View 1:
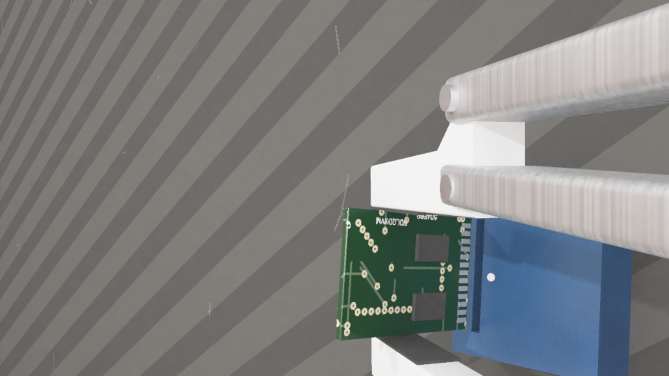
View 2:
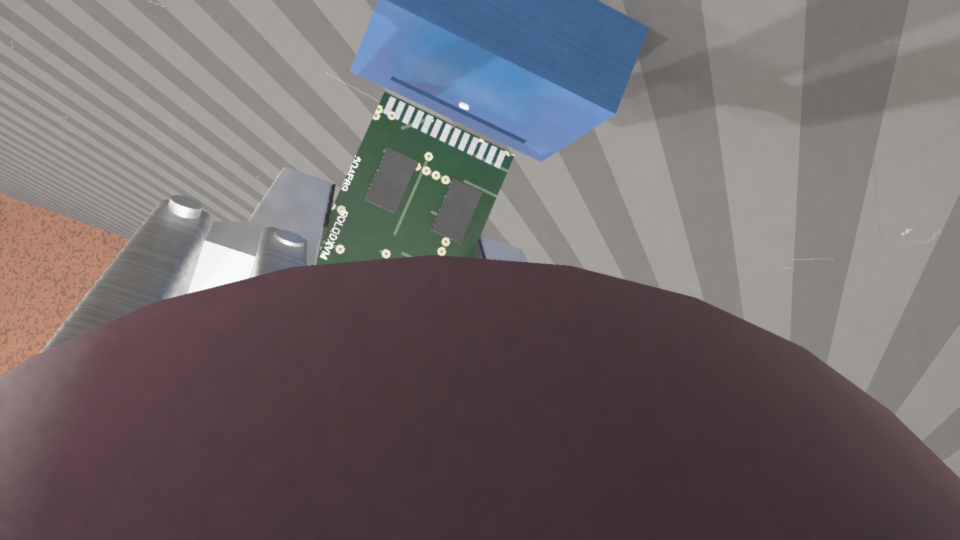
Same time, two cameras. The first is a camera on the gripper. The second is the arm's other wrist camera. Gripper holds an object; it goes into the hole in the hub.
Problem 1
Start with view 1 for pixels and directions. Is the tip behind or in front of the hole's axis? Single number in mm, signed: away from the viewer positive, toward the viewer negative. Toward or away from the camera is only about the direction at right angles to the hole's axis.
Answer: 1.5
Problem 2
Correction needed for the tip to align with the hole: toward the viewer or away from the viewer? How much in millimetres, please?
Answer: Toward, 1.5 mm
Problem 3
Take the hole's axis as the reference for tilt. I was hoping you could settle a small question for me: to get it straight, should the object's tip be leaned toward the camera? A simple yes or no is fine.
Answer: No
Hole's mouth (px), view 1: (478, 275)
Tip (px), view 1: (466, 273)
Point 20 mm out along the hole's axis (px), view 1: (430, 277)
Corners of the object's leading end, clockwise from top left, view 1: (467, 218), (472, 218), (466, 329), (461, 328)
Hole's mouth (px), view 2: (459, 110)
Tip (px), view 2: (450, 124)
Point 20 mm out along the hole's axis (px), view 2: (421, 202)
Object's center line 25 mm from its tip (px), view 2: (399, 239)
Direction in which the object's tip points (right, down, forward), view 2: [0.38, -0.91, 0.13]
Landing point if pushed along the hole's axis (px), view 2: (455, 111)
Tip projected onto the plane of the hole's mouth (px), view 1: (473, 273)
